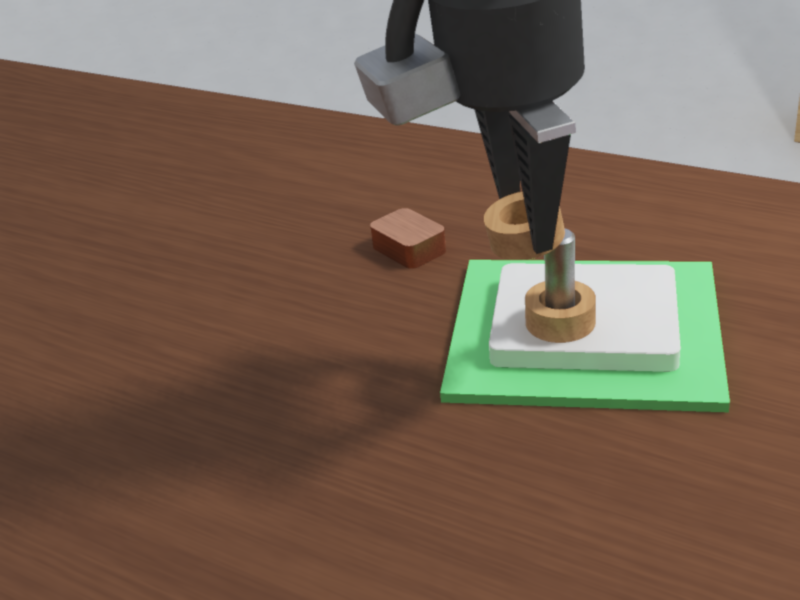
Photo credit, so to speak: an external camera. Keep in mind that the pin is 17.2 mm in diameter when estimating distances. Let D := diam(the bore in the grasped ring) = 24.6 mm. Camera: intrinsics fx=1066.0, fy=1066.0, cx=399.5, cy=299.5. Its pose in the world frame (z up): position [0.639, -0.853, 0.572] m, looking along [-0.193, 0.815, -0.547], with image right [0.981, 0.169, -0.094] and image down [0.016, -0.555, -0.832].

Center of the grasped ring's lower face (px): (527, 238)
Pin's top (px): (559, 234)
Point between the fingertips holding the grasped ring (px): (526, 229)
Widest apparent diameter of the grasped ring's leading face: 76 px
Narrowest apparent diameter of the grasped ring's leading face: 40 px
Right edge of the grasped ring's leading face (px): (564, 232)
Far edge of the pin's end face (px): (558, 228)
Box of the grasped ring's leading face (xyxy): [490, 217, 564, 260]
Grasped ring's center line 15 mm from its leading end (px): (522, 215)
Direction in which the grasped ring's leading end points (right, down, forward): [0.26, 0.79, 0.56]
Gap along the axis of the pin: 6 mm
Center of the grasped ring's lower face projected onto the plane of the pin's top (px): (527, 248)
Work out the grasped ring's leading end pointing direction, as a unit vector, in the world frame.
[0.16, 0.06, -0.99]
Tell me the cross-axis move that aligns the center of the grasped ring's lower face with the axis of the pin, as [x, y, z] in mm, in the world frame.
[16.3, 15.4, 0.0]
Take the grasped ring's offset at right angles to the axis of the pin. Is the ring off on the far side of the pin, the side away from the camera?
No
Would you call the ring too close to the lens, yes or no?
Yes
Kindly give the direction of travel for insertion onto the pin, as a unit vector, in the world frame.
[0.00, 0.00, -1.00]
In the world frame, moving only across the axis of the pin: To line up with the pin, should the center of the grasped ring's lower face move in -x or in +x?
+x
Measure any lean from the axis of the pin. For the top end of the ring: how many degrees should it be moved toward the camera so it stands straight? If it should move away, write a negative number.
-3°
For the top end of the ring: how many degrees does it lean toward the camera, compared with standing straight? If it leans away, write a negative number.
+3°
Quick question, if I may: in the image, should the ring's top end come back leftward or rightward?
It should come back 9° rightward.
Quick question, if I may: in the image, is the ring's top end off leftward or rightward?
It is off 9° leftward.
